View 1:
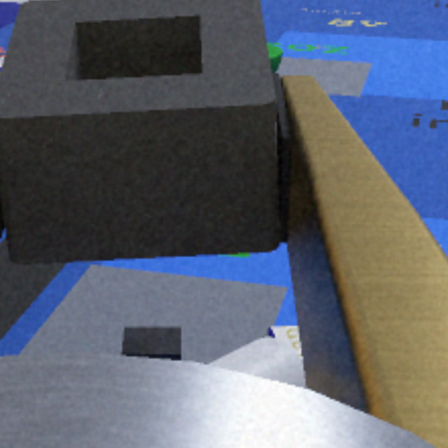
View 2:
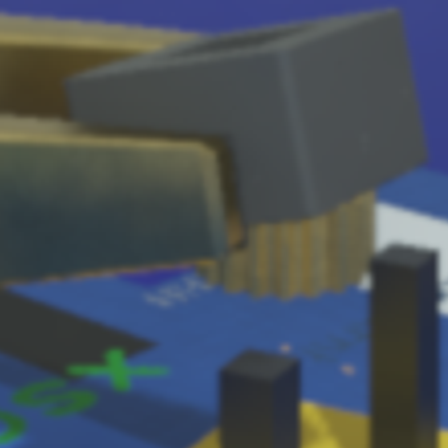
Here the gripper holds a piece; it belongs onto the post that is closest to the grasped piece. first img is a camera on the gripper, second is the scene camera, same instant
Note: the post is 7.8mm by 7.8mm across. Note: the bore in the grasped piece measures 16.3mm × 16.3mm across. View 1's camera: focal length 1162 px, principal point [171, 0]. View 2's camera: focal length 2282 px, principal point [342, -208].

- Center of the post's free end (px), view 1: [151, 340]
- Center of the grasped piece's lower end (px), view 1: [147, 184]
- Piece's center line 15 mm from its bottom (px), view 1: [138, 83]
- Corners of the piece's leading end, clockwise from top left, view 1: [37, 128], [262, 116], [281, 253], [7, 266]
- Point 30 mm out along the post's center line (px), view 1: [153, 124]
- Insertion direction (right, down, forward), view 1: [-0.01, 0.98, 0.18]
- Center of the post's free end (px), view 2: [259, 363]
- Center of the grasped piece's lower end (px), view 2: [265, 200]
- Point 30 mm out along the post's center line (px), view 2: [257, 137]
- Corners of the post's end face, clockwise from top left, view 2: [217, 369], [247, 347], [300, 358], [271, 380]
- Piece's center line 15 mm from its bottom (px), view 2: [243, 83]
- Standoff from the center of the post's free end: 21.6 mm
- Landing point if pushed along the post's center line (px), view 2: [267, 362]
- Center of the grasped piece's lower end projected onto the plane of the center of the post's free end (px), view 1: [146, 337]

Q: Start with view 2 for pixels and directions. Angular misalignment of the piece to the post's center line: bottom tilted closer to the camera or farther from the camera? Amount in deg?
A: 10° closer

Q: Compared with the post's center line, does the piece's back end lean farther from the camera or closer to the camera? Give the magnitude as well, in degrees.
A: 10° farther

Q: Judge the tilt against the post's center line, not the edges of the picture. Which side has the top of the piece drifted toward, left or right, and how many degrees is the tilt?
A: Left, 10°

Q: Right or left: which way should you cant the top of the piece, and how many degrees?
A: Right, 10 degrees
